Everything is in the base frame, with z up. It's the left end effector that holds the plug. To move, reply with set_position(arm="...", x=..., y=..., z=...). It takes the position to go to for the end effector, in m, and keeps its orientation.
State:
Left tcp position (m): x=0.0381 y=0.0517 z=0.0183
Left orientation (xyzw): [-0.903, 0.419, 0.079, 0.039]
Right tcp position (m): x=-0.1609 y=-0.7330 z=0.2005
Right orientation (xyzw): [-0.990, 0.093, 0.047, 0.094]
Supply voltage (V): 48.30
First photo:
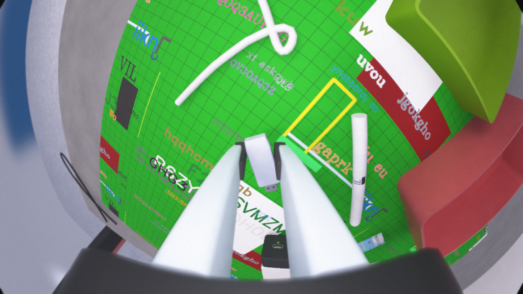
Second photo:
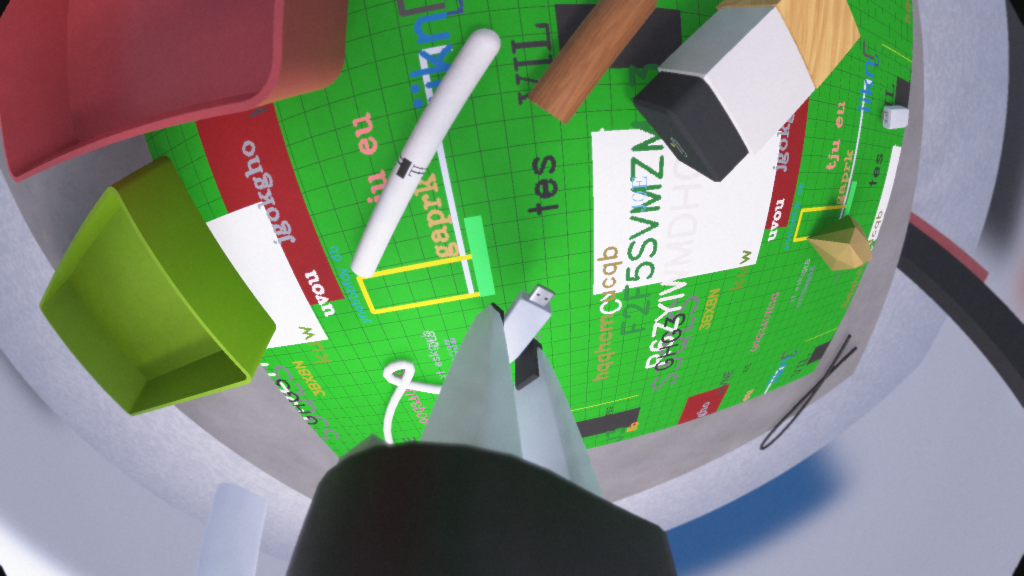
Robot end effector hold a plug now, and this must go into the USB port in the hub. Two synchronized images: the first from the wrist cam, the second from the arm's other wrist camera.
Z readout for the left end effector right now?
0.0183
